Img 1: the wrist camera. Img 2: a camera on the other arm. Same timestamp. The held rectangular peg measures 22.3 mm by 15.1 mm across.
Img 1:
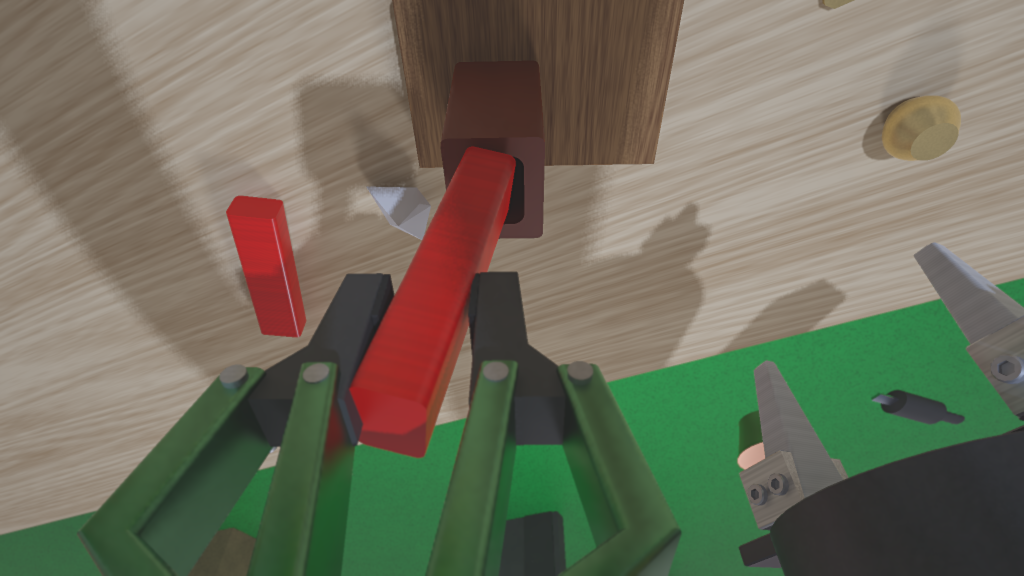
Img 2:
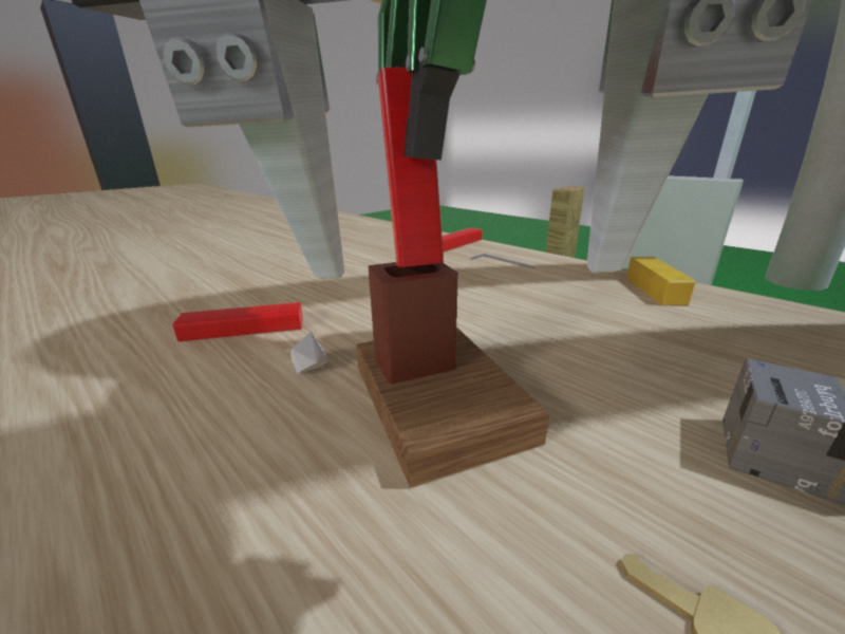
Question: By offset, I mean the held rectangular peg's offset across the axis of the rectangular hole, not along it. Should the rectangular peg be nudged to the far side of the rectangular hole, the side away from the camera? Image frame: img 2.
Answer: No

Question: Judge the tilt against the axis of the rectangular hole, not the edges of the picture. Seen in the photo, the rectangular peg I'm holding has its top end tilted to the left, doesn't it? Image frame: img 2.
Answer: Yes

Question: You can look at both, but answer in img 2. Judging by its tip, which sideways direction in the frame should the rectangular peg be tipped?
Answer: Left

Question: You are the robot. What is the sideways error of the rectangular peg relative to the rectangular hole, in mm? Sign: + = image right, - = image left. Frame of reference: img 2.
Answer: +4 mm

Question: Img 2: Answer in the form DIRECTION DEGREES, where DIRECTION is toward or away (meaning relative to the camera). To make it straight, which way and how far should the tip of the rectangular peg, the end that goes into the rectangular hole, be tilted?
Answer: away 11

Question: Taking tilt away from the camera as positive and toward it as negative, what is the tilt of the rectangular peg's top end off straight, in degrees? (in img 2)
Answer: +11°
